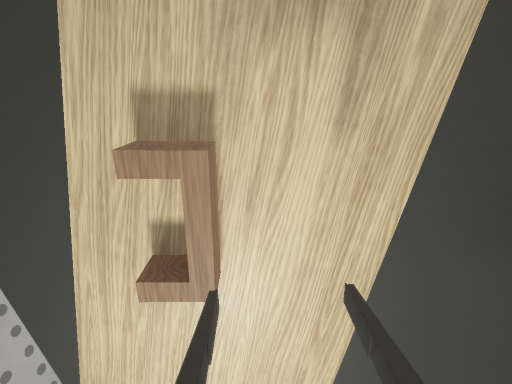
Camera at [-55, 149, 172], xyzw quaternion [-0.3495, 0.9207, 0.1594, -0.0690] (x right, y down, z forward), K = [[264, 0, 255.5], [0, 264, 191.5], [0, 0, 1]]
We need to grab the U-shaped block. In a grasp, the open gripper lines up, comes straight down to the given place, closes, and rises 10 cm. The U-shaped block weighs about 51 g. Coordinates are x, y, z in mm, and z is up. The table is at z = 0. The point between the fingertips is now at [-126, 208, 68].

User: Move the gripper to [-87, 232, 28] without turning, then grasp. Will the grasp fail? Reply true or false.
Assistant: false

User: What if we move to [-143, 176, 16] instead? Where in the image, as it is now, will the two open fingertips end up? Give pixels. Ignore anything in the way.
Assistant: [279, 226] and [371, 221]

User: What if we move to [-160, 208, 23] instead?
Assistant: [266, 277] and [356, 273]
